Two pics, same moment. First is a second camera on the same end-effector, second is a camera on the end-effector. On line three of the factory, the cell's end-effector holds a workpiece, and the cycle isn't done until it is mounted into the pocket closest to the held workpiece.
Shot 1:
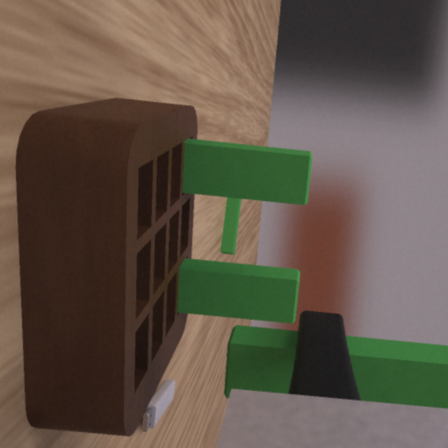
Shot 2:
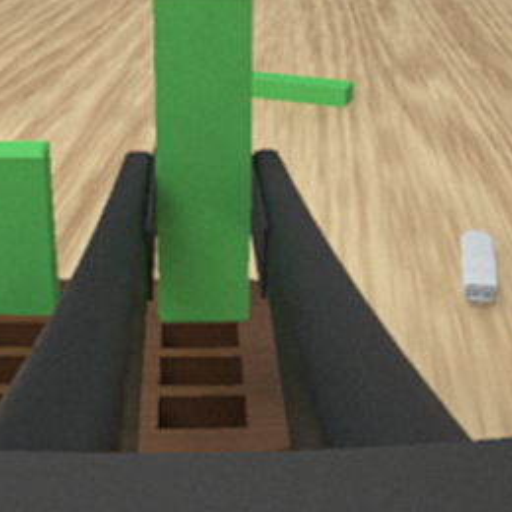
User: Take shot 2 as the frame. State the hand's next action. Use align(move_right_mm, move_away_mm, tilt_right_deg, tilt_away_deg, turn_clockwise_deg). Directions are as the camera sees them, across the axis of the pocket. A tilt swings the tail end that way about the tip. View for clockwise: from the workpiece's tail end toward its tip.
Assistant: align(-0.2, -0.2, 0, 0, 0)
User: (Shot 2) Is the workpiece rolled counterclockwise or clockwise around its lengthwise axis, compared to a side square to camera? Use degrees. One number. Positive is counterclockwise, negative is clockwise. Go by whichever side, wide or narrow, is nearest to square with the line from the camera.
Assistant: 1
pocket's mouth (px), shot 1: (141, 352)
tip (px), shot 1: (228, 360)
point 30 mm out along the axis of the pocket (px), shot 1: (258, 363)
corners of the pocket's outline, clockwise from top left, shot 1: (149, 312), (147, 369), (134, 394), (135, 332)
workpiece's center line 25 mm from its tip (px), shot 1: (324, 369)
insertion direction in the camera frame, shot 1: [-0.99, -0.10, -0.03]
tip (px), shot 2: (203, 310)
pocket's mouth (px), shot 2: (202, 411)
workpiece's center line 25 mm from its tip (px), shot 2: (203, 181)
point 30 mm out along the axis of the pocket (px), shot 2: (202, 272)
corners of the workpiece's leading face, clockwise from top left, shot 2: (164, 300), (240, 299), (243, 321), (163, 322)
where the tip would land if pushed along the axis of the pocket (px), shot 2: (203, 411)
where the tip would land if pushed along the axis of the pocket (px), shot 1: (142, 352)
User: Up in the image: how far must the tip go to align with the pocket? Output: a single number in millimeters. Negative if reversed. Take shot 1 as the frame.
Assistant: 0
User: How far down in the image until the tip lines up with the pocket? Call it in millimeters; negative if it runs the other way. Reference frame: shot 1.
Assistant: 0
